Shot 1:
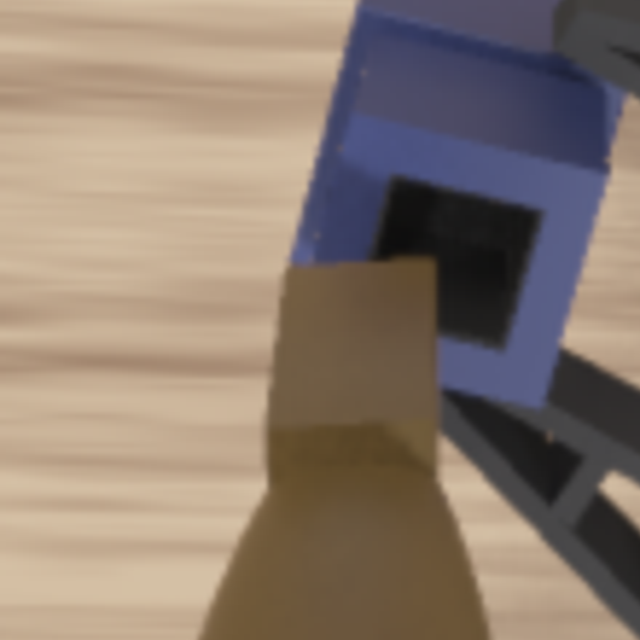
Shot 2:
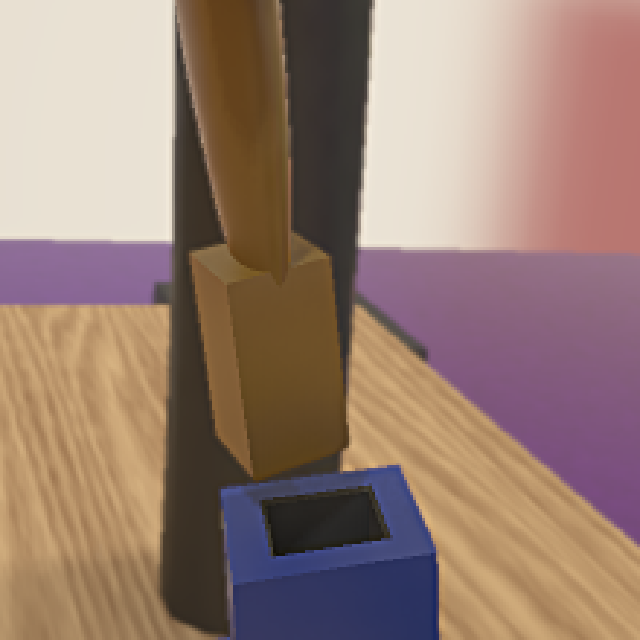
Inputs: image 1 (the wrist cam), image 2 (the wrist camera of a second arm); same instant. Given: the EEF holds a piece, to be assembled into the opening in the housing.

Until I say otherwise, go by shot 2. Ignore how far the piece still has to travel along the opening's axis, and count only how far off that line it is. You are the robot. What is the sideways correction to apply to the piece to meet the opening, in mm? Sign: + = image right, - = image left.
+3 mm
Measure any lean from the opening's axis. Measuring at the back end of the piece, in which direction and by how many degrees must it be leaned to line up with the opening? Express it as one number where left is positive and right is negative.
-4°
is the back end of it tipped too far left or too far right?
left
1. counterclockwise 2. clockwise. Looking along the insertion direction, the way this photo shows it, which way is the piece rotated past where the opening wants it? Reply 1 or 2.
1
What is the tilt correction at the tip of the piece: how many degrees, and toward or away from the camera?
4° toward the camera
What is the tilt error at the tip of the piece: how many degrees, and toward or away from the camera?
4° away from the camera
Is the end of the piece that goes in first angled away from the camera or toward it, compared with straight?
away
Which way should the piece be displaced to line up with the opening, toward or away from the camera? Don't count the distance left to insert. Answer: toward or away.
toward
